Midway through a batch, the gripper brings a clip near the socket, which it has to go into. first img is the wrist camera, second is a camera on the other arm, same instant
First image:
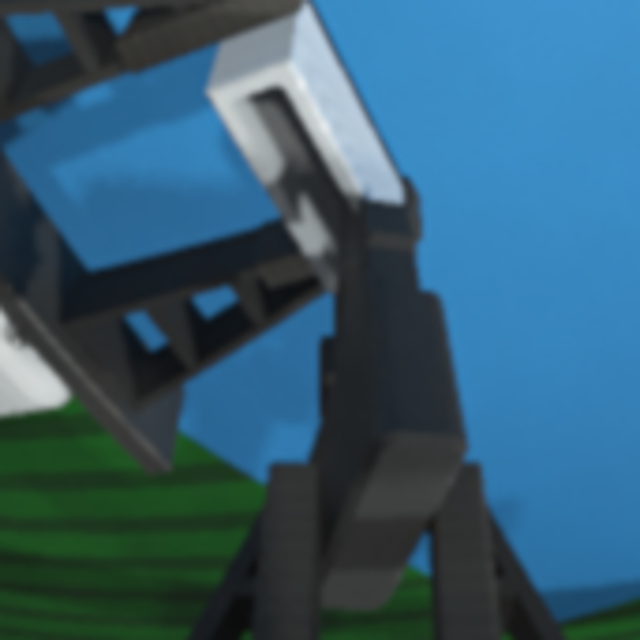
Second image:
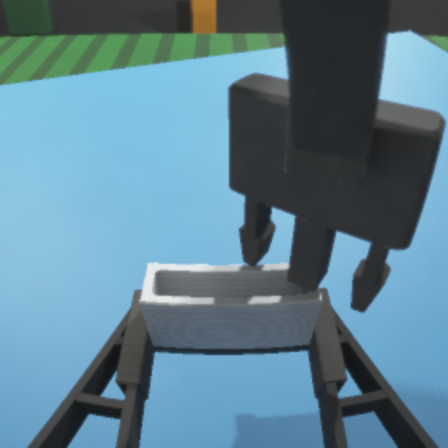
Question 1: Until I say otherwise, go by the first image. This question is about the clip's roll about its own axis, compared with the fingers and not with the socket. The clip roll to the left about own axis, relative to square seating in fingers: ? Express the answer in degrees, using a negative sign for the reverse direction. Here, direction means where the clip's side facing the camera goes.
-13
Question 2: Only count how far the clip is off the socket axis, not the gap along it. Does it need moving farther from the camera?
No.
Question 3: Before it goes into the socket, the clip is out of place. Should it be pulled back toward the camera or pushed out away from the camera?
Pulled back
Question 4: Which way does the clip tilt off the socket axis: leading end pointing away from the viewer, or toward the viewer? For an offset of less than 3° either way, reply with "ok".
ok
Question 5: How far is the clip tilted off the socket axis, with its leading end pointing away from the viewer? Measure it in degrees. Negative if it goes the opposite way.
+1
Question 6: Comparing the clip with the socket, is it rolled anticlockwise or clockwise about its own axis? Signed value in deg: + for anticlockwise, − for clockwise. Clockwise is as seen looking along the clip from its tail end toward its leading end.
-37
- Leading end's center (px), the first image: (360, 281)
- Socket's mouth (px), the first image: (313, 192)
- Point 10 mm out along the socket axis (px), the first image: (309, 239)
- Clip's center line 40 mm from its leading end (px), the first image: (378, 514)
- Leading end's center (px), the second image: (307, 278)
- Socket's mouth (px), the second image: (230, 284)
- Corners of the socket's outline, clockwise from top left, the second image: (155, 269), (305, 267), (311, 293), (150, 295)
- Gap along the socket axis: 1.3 mm
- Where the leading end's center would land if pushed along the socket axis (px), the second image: (306, 281)
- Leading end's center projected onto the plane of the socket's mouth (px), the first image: (360, 276)
